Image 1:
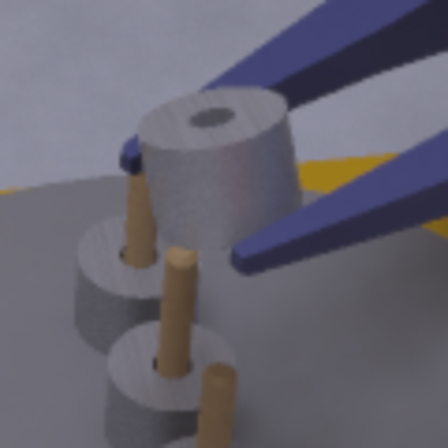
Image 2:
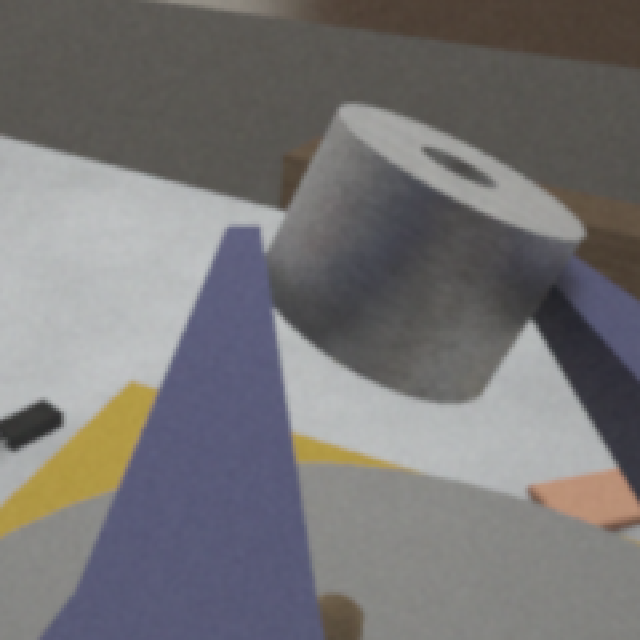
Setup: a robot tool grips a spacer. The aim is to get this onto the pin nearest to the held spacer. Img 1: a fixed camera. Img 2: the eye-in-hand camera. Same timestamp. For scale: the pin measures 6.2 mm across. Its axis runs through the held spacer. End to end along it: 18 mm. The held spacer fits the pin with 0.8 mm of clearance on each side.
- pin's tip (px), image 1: (220, 370)
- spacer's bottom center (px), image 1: (230, 217)
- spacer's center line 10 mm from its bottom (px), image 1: (220, 162)
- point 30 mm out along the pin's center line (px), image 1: (234, 243)
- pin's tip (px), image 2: (337, 605)
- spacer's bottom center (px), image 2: (370, 322)
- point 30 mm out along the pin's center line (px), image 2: (361, 380)
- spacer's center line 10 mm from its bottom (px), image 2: (418, 239)
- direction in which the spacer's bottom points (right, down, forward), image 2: [-0.39, 0.85, 0.34]
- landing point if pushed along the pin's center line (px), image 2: (340, 598)
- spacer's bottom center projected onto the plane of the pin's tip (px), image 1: (214, 370)
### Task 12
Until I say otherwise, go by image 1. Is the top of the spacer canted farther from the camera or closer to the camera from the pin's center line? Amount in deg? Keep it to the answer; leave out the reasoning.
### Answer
16° farther
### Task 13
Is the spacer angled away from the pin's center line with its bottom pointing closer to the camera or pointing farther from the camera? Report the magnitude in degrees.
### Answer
16° closer
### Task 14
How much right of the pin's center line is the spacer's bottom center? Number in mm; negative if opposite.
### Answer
-1.1
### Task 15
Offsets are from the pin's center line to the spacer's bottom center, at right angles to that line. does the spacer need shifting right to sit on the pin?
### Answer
yes
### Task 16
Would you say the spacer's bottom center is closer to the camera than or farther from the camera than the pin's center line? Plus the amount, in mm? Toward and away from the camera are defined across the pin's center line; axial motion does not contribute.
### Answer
0.4 mm closer
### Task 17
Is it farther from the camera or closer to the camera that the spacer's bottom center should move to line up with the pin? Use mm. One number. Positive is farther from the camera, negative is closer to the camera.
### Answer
0.4
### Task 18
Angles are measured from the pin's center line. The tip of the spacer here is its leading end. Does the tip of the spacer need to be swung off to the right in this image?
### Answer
No.
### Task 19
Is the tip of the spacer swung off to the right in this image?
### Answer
Yes.
